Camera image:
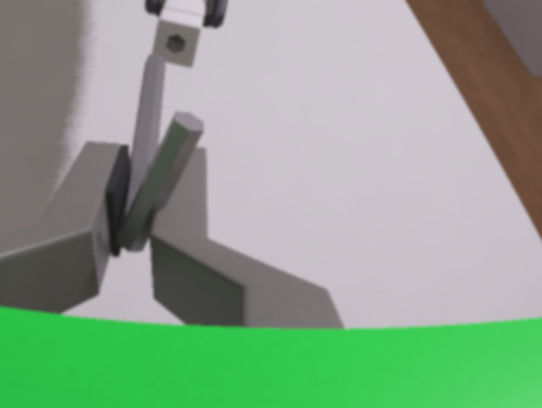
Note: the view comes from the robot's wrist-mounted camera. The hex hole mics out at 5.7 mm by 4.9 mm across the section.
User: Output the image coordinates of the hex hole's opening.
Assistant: [175, 43]
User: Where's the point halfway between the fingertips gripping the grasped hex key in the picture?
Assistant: [146, 177]
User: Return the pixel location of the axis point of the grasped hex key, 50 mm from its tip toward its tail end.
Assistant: [141, 175]
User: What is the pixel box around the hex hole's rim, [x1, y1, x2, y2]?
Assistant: [165, 34, 185, 53]
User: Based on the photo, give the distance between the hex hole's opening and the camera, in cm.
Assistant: 18.2 cm
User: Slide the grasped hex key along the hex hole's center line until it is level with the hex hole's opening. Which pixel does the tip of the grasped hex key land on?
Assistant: [159, 49]
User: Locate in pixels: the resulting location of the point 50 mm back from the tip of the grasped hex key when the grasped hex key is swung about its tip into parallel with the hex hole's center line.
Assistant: [119, 169]
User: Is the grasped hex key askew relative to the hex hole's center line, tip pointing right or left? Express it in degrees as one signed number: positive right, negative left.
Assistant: -5
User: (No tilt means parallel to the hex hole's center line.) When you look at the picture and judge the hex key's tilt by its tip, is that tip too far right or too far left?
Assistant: The tip is too far left.
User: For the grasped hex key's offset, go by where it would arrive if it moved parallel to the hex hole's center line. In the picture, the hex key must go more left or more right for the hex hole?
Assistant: More right
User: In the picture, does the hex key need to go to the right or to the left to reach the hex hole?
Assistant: It needs to go to the right.
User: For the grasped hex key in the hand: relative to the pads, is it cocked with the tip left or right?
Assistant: left
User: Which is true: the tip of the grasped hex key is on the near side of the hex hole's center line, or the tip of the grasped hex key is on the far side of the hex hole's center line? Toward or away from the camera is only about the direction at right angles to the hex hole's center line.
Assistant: far side
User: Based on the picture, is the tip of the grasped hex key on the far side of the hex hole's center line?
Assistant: yes
